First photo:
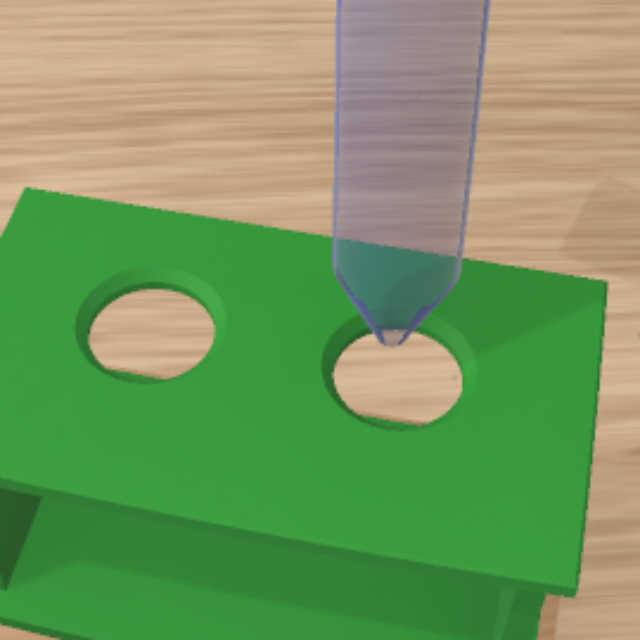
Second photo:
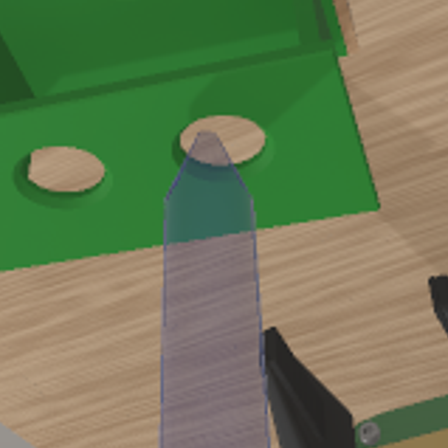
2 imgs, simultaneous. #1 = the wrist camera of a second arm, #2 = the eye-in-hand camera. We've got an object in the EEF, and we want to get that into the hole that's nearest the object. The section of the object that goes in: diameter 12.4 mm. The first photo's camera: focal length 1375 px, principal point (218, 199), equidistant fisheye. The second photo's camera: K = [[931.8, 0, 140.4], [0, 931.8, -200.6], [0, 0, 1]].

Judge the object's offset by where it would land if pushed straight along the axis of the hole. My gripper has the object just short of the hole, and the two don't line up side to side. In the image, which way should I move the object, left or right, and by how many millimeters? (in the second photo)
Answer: Right, 2.3 mm

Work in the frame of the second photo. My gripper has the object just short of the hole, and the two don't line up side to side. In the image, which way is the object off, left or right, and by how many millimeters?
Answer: Left, 2.3 mm

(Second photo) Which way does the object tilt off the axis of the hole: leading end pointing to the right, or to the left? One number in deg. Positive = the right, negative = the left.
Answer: 1

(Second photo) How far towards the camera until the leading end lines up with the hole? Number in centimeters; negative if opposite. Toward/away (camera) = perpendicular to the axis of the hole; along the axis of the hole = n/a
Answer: -0.33

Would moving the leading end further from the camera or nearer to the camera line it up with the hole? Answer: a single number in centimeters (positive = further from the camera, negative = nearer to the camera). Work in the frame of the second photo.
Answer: 0.33
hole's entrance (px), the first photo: (399, 366)
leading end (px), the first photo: (391, 335)
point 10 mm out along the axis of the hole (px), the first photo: (406, 302)
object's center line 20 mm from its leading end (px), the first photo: (401, 195)
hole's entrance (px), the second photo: (223, 150)
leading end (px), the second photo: (207, 137)
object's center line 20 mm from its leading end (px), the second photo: (210, 265)
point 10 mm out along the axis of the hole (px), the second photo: (226, 209)
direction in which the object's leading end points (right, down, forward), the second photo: [0.04, -0.54, 0.84]
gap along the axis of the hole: 0.02 cm
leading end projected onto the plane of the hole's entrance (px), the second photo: (207, 136)
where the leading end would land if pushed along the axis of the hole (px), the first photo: (391, 336)
